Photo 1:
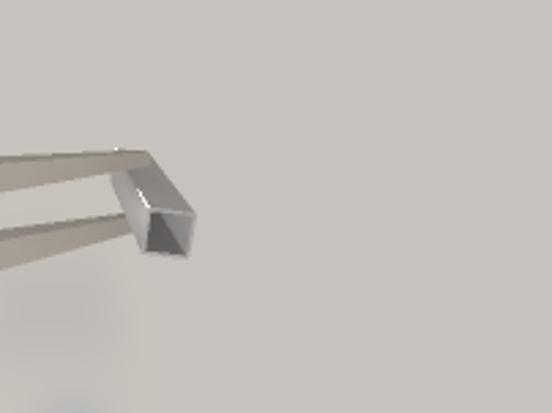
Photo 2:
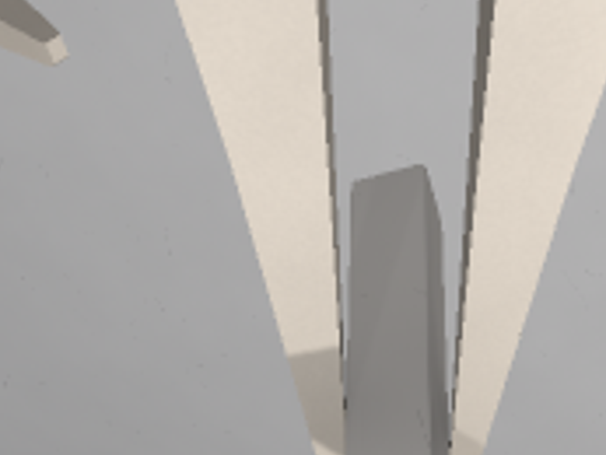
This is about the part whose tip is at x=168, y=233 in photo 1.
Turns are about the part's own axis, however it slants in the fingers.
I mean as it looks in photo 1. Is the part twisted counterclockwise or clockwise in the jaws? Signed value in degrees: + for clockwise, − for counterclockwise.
16

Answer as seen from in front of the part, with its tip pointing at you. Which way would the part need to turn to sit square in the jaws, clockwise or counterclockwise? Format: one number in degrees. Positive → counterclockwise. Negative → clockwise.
16

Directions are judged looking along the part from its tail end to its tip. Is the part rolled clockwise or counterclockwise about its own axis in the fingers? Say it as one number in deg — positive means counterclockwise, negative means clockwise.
16

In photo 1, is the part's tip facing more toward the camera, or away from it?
toward

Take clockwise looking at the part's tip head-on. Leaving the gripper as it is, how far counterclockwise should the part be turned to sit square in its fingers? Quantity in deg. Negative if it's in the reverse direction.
16
